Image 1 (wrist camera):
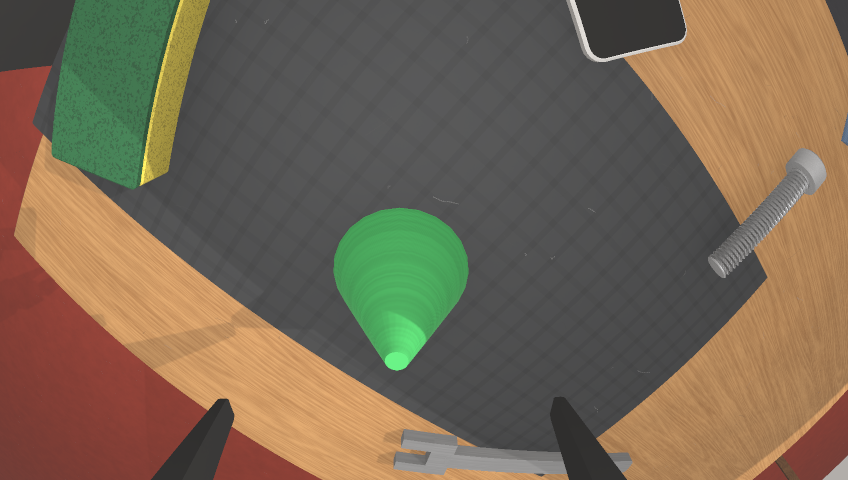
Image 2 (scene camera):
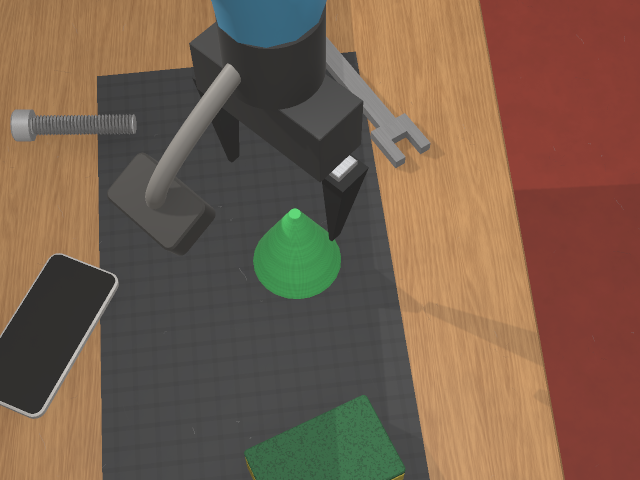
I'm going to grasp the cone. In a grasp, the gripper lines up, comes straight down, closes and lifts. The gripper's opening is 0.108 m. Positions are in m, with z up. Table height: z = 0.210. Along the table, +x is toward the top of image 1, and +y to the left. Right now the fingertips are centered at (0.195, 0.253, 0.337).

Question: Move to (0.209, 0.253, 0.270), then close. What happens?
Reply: The fingers miss it, and close on air.
